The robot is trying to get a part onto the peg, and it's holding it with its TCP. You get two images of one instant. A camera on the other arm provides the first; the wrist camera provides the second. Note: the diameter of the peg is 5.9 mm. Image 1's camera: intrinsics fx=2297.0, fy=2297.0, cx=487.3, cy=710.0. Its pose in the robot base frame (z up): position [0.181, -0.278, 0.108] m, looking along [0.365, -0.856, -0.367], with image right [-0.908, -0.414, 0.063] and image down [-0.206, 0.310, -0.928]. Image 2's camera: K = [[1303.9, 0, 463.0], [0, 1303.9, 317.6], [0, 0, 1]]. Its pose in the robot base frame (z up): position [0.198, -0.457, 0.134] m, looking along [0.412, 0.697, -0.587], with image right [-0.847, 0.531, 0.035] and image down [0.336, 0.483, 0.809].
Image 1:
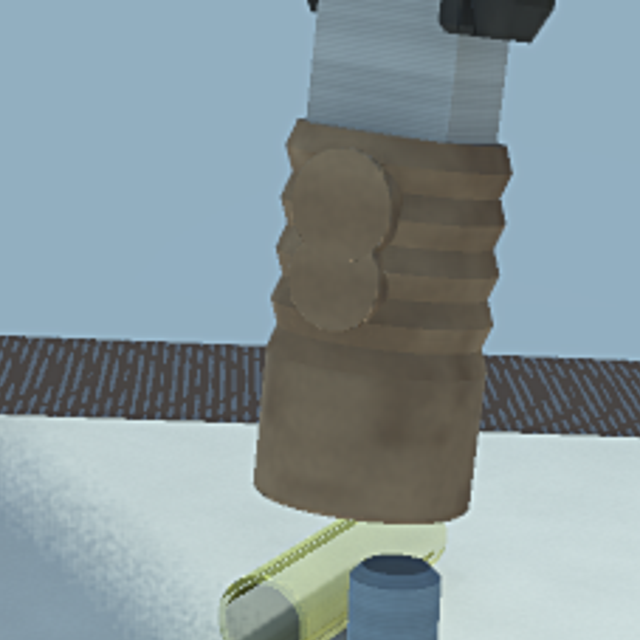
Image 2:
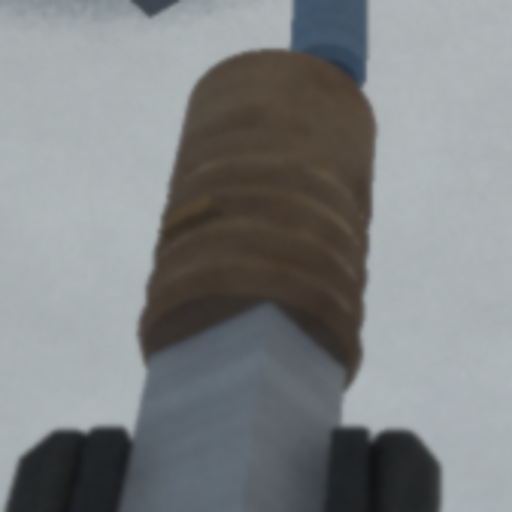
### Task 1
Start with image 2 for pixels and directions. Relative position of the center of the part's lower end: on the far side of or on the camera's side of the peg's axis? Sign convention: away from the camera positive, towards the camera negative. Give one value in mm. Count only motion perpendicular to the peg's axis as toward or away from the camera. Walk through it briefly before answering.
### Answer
Image 2: leading end at (282, 123), peg at (327, 80)
Image 1: leading end at (361, 499), peg at (396, 564)
Let g be the gap along the axis, d the offset away from image 2's camera, and s the offset to the right in image 2
s ≈ -3.2 mm
In image 2 it looks 3.3 mm out along the axis: 0.69 g + 0.72 d + 0.02 s = 3.3
In image 1 it looks 4.0 mm out along the axis: 0.95 g - 0.13 d - 0.28 s = 4.0
Solving: g = 3.5 mm, d = 1.4 mm
Final answer: 1.4
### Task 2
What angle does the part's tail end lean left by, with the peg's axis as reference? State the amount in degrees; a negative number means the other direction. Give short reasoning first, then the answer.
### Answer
Leading end at (282, 123)
30 mm back along its center line: (234, 457)
If it were straight, that would be at (258, 484)
The difference has a component of 24.5 px left
At about 17.15 px/mm, that's 24.5 / 17.15 = 1.4 mm
Its tail end leans asin(1.4 / 30) = 3° that way, so its leading end points right
Final answer: 3
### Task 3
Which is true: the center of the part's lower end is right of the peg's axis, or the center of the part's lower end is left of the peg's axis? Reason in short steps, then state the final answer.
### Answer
Leading end at (282, 123), peg at (327, 80)
Gap along the axis ≈ 3.5 mm
Pushed straight on, it lands at (284, 89)
Its miss has a component of 42.6 px left
Scale that way ≈ 13.49 px/mm
Offset = 42.6 / 13.49 = 3.2 mm
Final answer: Left
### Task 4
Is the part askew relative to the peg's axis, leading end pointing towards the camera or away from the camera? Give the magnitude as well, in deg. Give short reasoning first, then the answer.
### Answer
If it were straight, the part would be seen about 46° from end-on
It's seen about 40° from end-on
Its tail end leans 46 - 40 = 6° towards the camera, so its leading end points away from the camera
Final answer: Away, 6°
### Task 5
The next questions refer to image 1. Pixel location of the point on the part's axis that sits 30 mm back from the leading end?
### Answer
(416, 12)
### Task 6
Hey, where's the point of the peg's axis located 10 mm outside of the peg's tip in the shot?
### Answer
(404, 411)
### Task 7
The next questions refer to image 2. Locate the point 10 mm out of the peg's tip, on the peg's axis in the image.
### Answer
(323, 180)
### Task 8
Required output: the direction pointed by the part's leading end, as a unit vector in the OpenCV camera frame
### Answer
[0.00, -0.75, 0.66]
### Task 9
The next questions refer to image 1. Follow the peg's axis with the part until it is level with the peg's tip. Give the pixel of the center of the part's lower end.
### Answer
(358, 551)
